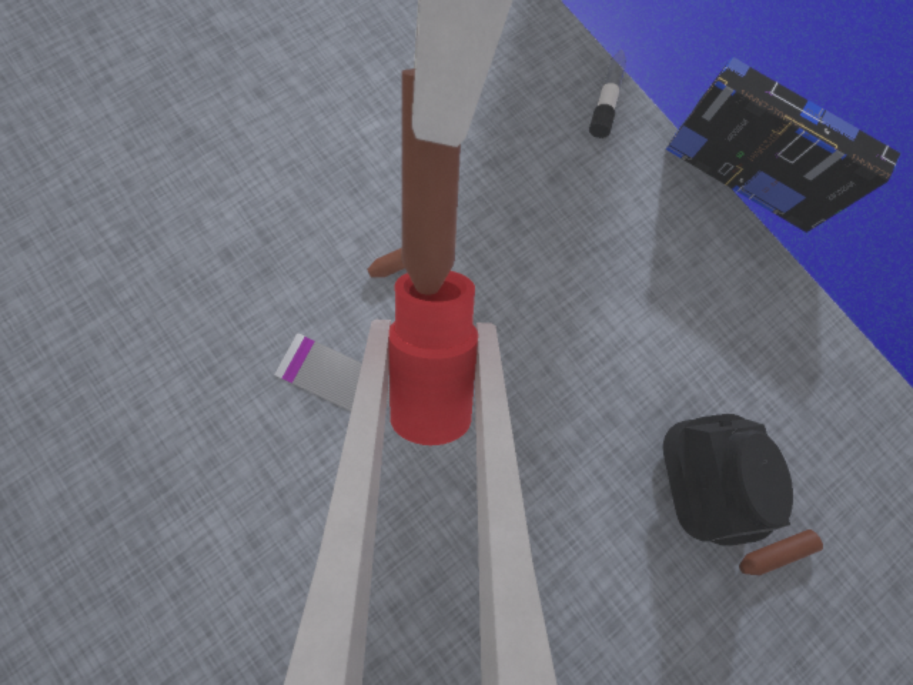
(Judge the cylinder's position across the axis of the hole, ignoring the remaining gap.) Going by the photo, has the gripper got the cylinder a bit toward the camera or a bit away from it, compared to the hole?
A bit toward the camera, 1.7 mm.
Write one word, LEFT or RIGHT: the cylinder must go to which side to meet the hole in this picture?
RIGHT
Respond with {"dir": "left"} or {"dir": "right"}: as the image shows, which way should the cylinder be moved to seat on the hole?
{"dir": "right"}
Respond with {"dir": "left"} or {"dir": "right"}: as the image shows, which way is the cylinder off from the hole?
{"dir": "left"}
